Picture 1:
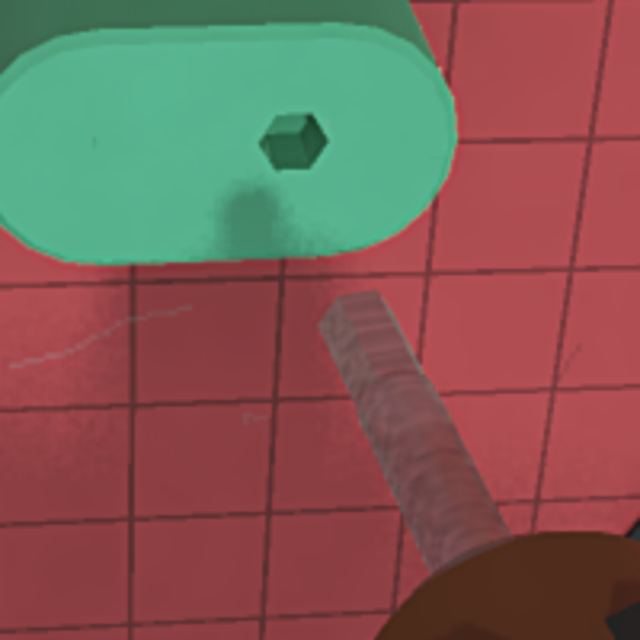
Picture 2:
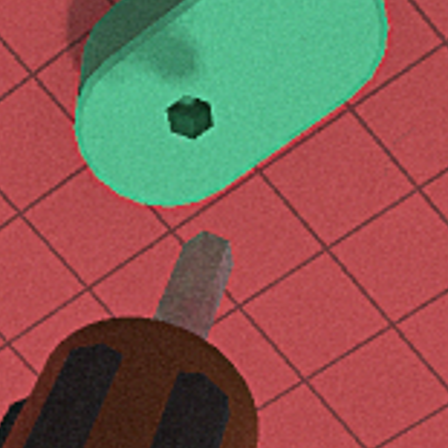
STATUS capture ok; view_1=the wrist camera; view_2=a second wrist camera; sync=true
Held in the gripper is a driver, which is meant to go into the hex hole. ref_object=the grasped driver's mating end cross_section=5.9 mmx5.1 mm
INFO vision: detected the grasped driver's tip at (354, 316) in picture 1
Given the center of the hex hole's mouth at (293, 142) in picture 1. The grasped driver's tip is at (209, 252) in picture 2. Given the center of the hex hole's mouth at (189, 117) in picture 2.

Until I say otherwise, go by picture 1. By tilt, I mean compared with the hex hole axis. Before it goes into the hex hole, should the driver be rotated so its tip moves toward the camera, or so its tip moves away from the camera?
It should be rotated so its tip moves away from the camera.
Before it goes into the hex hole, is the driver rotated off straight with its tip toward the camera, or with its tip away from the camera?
It's rotated with its tip toward the camera.
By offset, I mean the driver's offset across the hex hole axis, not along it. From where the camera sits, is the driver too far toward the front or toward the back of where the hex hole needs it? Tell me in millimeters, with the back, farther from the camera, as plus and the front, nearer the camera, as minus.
-3 mm
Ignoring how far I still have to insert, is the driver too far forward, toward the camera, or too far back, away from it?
It's too far forward.
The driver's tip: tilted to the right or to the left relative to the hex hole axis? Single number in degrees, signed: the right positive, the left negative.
-6
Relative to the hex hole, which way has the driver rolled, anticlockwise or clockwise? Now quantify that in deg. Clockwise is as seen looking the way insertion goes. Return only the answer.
anticlockwise, 2°
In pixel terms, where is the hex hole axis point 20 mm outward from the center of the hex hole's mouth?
(328, 259)
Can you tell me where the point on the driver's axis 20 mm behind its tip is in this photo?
(444, 501)
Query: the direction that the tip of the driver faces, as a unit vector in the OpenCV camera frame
[-0.27, -0.63, 0.73]
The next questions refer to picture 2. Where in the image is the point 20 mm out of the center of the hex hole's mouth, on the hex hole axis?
(190, 184)
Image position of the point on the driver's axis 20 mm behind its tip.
(174, 342)
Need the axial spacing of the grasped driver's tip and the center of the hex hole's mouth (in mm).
33 mm
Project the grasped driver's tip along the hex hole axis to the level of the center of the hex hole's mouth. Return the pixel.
(206, 132)
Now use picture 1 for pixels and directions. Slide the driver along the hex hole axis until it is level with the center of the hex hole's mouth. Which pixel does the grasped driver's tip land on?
(292, 112)
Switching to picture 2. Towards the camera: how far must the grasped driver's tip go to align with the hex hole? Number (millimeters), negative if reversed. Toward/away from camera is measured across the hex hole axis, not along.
2
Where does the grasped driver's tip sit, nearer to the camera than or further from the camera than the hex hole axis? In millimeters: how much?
further, 2 mm
